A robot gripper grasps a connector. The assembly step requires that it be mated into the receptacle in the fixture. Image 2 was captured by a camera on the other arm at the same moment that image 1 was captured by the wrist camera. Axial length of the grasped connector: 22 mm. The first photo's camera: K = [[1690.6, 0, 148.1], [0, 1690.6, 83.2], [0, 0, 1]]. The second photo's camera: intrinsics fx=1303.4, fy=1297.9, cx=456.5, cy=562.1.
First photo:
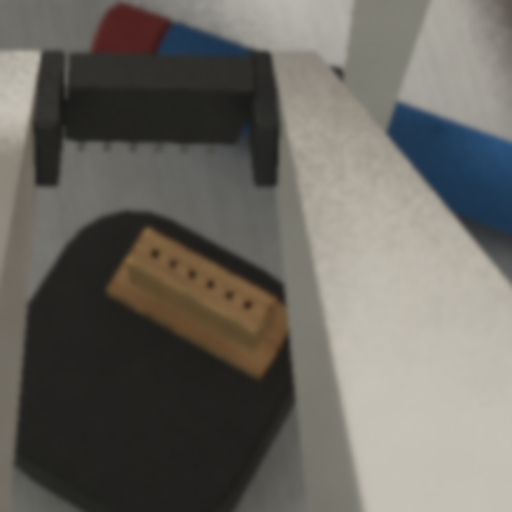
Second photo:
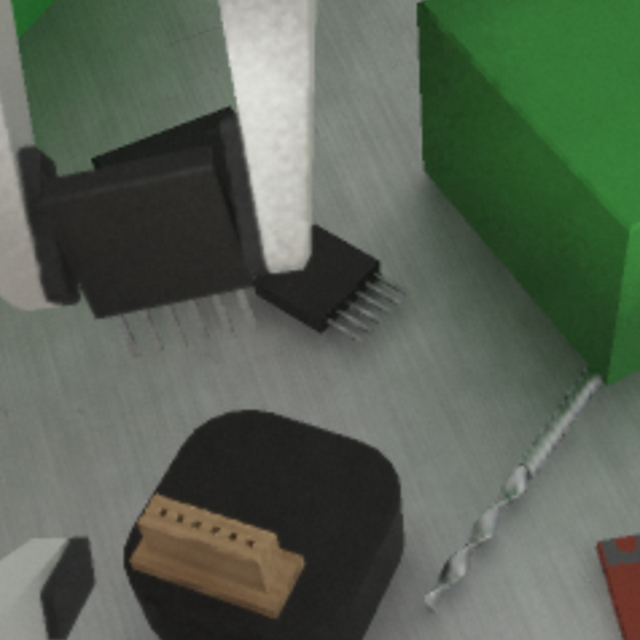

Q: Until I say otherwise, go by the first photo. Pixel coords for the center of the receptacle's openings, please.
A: (201, 279)
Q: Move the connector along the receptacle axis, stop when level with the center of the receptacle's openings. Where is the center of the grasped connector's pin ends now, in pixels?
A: (155, 273)
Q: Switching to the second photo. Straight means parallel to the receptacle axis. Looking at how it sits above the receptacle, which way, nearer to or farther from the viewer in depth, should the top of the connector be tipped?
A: Toward the viewer
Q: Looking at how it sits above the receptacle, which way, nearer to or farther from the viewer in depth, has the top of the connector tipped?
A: Away from the viewer
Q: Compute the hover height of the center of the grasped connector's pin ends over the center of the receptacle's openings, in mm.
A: 37 mm
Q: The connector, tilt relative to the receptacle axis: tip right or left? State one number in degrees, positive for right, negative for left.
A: 5
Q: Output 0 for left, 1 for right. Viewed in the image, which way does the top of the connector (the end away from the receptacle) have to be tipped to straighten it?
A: 1
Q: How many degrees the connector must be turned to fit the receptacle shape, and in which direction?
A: 31° clockwise
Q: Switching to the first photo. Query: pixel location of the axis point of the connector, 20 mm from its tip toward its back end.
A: (161, 81)
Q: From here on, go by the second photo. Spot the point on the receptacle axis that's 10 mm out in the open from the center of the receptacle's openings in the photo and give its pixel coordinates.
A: (191, 485)
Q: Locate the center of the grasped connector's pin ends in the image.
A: (195, 343)
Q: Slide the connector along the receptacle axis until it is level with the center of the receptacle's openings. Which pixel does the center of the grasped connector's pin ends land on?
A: (247, 526)
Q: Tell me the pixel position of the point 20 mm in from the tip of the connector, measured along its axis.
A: (133, 192)
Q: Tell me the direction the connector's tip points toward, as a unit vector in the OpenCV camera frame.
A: [0.13, 0.57, 0.81]
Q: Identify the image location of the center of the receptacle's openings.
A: (205, 527)
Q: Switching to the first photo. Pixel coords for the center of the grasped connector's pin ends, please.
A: (145, 148)
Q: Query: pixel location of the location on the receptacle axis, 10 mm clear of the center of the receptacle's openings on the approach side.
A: (201, 250)
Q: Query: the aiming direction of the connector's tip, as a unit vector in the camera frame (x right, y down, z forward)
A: [-0.07, 0.33, 0.94]
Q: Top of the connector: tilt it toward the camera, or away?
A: Away
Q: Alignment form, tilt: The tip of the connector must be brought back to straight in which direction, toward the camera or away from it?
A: The tip must be brought back 6° toward the camera.
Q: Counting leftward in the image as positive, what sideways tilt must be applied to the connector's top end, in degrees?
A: 6°
